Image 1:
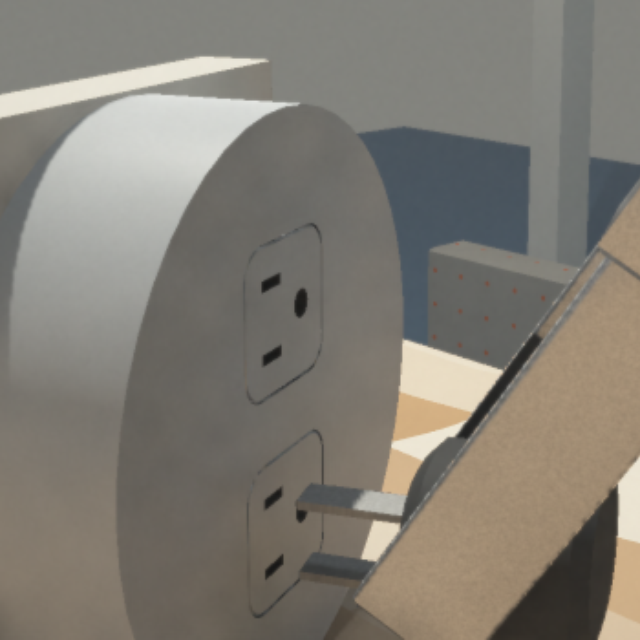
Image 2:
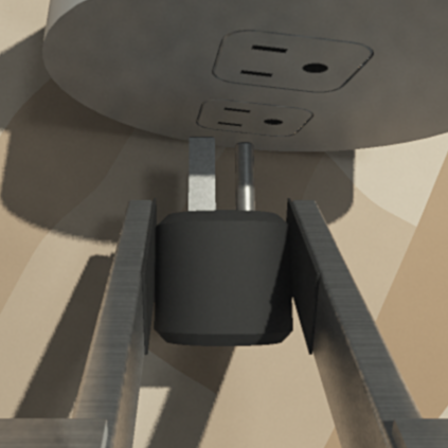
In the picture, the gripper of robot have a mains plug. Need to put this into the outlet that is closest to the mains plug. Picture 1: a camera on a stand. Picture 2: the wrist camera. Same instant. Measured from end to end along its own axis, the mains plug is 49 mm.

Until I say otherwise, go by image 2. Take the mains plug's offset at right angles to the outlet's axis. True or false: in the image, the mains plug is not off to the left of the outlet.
False
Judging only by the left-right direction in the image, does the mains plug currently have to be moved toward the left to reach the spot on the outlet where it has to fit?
No
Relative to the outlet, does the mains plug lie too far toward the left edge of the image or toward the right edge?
It lies too far toward the left edge.
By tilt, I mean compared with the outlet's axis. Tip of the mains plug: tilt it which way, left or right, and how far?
5° to the right
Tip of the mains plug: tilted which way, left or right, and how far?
5° to the left
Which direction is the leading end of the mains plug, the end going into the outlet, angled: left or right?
left
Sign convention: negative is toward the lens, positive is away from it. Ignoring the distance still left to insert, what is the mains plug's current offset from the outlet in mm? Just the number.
-7.4
